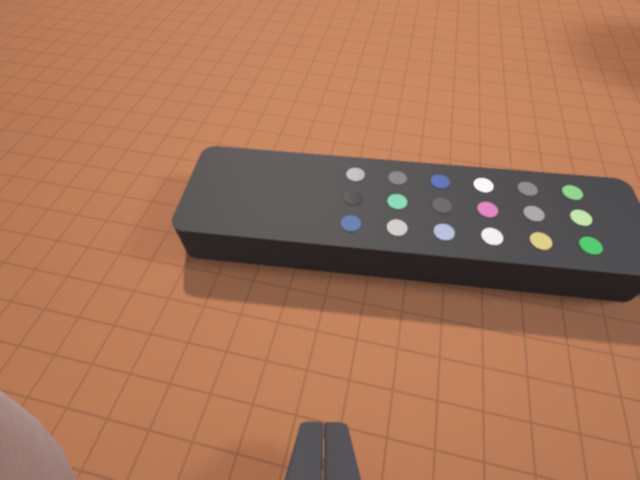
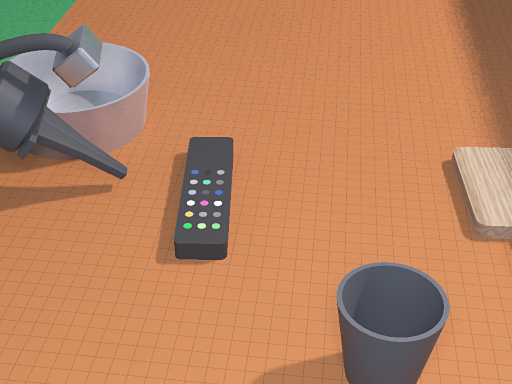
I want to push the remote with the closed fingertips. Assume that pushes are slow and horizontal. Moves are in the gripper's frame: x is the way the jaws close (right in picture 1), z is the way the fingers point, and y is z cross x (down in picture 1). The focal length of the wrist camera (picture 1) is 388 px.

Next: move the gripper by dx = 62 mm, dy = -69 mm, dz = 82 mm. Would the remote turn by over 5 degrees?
Yes

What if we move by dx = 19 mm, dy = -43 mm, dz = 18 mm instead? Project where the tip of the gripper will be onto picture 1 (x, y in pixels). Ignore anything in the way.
(397, 255)

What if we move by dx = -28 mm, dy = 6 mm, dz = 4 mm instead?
(220, 439)

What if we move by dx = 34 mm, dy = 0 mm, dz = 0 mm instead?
(456, 436)

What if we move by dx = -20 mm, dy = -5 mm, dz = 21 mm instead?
(260, 369)

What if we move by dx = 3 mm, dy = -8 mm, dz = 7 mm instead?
(336, 387)
